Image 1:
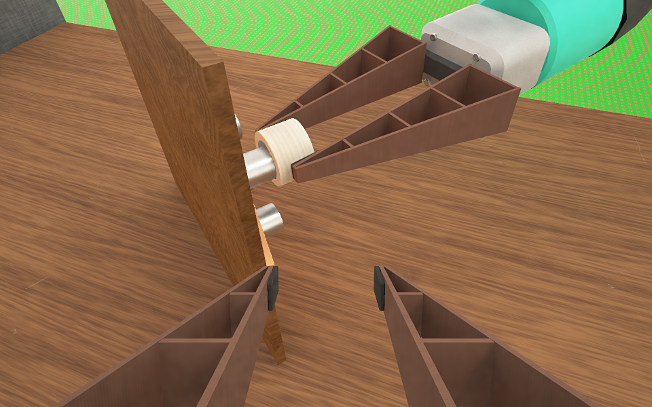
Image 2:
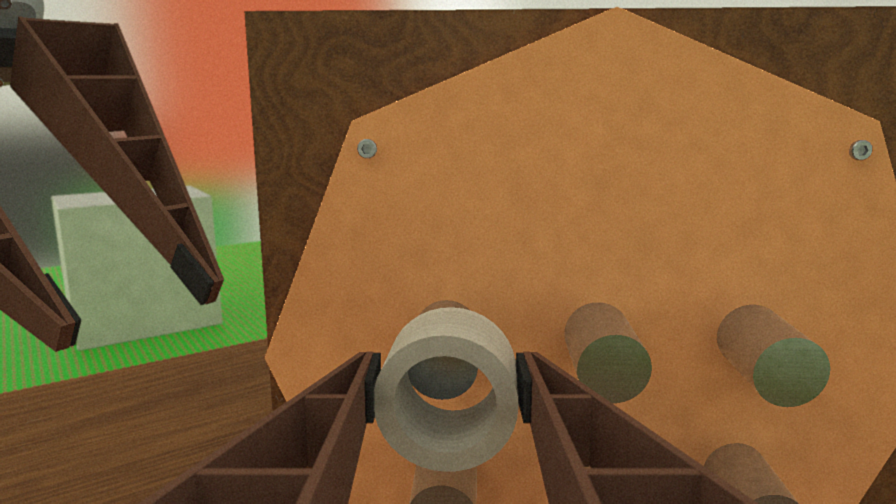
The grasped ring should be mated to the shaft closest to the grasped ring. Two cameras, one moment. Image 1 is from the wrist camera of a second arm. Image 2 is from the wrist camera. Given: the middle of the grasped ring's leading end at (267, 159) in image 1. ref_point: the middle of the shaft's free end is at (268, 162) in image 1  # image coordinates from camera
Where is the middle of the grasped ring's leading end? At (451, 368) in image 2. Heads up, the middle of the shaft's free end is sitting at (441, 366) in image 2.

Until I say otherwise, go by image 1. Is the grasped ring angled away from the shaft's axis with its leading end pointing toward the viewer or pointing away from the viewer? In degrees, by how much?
Away, 2.4°

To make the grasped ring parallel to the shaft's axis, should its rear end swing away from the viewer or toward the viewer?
Away

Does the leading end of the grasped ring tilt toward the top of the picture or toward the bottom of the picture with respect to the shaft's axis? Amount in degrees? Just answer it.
Down, 0.4°

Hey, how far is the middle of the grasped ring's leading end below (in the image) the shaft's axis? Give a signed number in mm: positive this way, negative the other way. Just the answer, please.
-2

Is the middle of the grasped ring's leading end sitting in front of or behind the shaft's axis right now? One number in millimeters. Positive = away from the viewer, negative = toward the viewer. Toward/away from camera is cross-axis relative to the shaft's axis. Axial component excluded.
2
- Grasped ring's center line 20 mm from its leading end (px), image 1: (301, 145)
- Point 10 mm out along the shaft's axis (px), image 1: (285, 155)
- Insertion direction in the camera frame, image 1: [-0.84, 0.40, -0.36]
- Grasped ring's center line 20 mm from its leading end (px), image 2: (445, 404)
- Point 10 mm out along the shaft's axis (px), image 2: (438, 384)
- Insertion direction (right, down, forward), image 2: [0.05, -0.24, 0.97]
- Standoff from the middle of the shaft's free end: 1 mm
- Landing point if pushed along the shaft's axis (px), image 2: (452, 367)
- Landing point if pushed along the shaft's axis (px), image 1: (266, 160)
